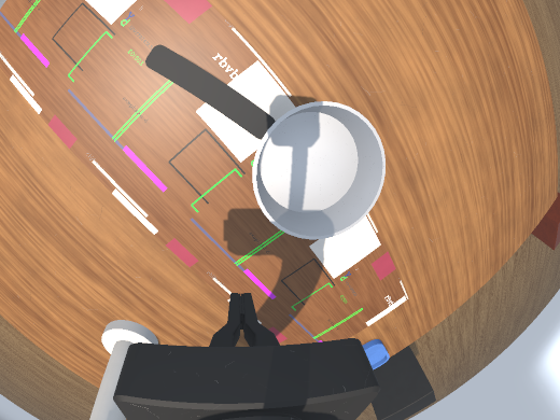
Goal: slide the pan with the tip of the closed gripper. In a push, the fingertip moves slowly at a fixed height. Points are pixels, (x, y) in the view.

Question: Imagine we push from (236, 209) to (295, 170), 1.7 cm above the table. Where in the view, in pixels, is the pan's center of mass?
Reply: (308, 161)

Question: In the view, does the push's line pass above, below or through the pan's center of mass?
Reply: Through it

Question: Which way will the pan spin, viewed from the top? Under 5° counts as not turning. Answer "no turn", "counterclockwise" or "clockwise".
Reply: no turn
